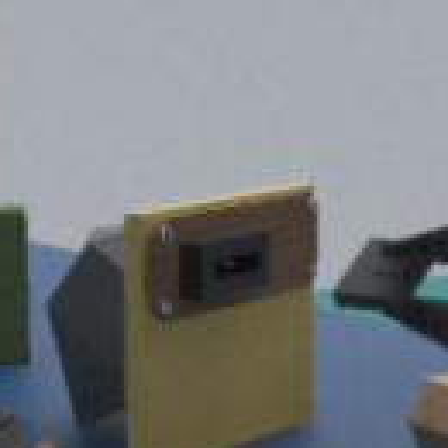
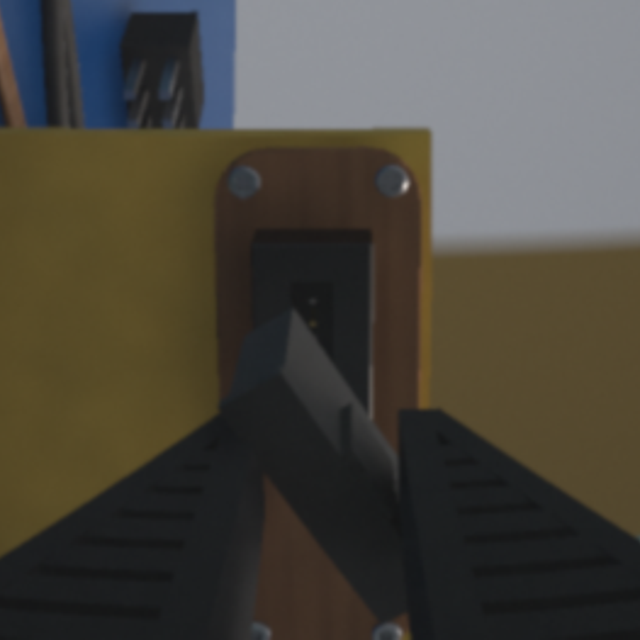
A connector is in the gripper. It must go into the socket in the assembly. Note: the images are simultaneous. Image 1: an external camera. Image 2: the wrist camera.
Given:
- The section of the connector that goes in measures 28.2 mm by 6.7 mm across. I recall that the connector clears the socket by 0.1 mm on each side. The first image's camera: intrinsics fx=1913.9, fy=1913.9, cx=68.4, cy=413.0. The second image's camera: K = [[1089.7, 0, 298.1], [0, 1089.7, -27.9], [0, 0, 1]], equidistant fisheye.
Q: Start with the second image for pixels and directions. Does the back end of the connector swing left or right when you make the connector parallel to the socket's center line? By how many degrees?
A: 0°

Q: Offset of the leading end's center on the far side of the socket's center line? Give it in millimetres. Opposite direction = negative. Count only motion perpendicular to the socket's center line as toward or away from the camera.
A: -14

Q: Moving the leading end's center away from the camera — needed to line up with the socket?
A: yes

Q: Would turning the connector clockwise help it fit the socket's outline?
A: Yes.

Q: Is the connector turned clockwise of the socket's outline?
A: No.

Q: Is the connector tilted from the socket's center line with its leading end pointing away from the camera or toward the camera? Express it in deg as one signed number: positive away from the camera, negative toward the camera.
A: 1

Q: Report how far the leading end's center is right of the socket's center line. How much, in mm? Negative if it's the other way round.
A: 3

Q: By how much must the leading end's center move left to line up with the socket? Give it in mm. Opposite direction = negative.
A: 3

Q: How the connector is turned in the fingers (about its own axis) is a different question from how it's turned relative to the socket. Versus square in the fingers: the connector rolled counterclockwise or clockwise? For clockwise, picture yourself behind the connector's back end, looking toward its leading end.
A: counterclockwise
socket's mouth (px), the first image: [237, 265]
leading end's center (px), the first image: [352, 271]
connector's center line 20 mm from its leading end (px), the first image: [405, 276]
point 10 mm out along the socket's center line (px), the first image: [261, 267]
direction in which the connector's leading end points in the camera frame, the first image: [-0.76, -0.13, 0.63]
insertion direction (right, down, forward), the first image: [-0.77, -0.13, 0.63]
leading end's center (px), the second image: [334, 414]
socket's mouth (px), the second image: [312, 361]
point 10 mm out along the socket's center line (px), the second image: [311, 382]
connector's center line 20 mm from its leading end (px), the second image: [333, 489]
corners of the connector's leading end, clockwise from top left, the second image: [244, 335], [293, 306], [421, 488], [373, 514]
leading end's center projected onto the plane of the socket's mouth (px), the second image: [336, 283]
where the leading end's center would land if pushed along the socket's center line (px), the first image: [214, 258]

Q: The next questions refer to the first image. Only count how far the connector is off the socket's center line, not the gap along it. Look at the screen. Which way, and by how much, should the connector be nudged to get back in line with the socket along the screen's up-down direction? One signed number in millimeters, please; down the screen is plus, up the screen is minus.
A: +1 mm

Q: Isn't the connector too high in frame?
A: Yes
